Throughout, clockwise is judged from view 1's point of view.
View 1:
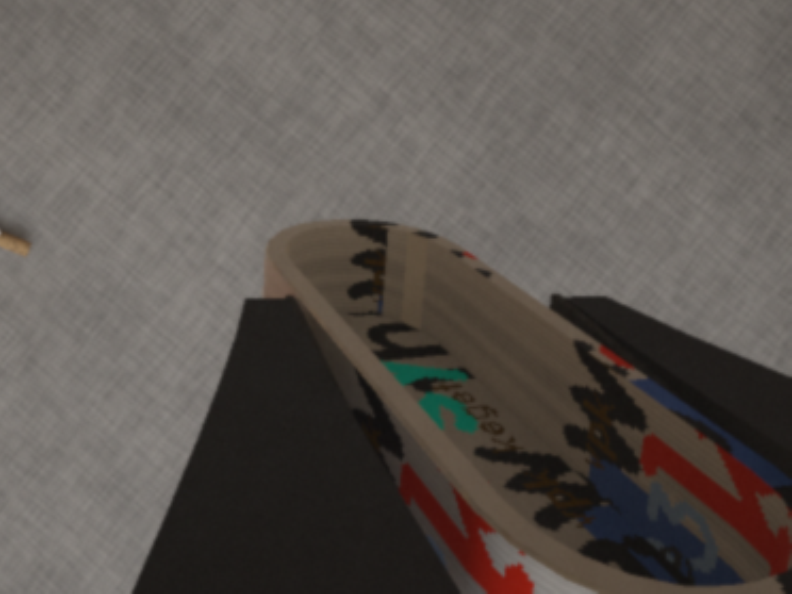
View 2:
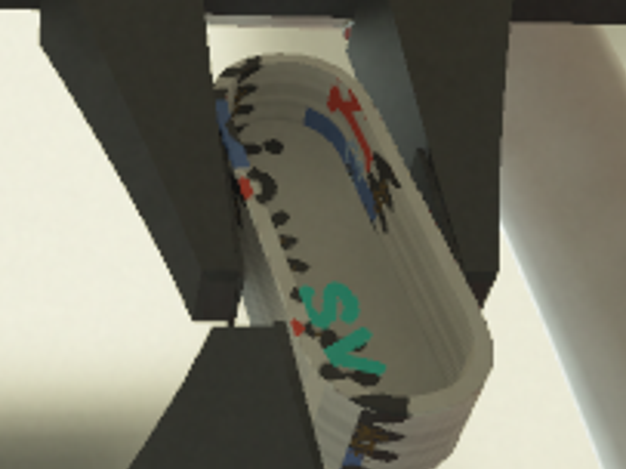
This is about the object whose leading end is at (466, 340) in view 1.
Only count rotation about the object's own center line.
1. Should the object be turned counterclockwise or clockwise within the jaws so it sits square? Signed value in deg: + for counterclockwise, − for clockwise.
-8.8
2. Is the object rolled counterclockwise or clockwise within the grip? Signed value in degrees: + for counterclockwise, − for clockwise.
8.8
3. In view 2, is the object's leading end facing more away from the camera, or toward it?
toward
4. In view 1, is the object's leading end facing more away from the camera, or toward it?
toward
